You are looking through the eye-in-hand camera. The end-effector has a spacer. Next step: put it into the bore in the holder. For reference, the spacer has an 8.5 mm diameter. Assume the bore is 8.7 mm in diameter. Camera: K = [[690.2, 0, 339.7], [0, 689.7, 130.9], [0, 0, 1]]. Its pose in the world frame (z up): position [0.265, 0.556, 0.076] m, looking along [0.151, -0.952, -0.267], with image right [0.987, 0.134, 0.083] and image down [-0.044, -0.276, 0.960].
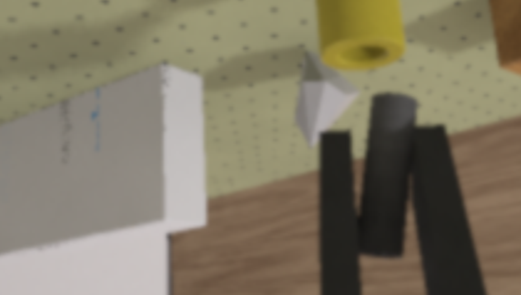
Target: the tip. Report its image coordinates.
[394, 100]
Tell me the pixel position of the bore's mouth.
[362, 56]
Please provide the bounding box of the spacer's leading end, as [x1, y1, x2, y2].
[371, 92, 417, 107]
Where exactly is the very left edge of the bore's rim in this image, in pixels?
[339, 58]
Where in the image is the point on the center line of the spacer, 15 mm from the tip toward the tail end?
[386, 180]
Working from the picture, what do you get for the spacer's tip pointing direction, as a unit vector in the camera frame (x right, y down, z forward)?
[0.12, -0.96, 0.26]
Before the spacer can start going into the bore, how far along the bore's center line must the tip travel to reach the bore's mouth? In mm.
8.9 mm
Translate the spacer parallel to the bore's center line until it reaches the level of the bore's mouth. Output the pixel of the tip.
[389, 54]
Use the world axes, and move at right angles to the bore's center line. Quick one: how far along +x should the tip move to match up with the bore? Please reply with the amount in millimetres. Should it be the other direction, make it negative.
-4.9
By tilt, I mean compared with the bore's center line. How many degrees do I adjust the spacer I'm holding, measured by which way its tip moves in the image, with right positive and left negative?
-11.6°
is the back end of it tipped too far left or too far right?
left
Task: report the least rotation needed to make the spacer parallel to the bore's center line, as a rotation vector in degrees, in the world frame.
[-2, 11, 0]
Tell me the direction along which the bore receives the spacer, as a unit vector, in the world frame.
[0.00, 0.00, -1.00]
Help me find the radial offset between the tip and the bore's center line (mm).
5.0
